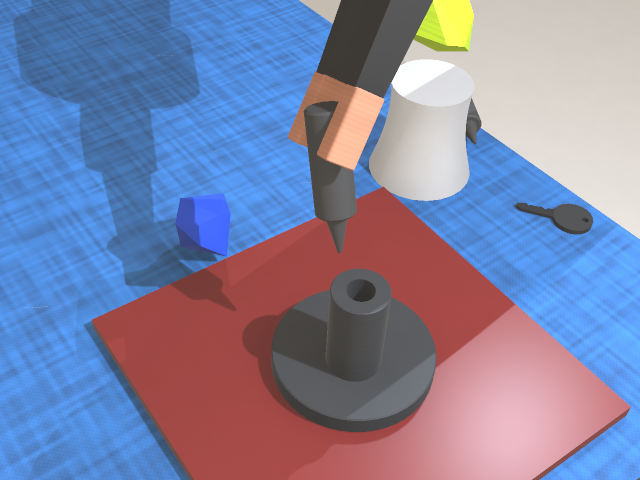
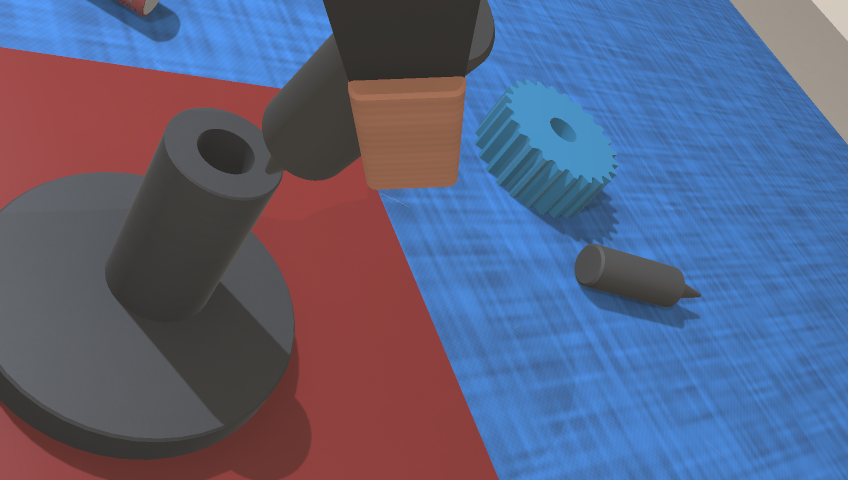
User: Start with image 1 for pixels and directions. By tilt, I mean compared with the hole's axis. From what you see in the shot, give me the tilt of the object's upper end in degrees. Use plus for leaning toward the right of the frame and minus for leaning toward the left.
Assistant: -9.5°
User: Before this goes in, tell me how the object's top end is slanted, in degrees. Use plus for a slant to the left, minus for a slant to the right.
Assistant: +9.5°
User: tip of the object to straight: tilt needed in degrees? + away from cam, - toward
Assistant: +18.9°
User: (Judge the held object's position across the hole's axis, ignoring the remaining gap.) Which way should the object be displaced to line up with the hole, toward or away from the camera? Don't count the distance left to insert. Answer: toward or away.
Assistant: toward
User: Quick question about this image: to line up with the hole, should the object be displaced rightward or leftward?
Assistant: It should be displaced rightward.
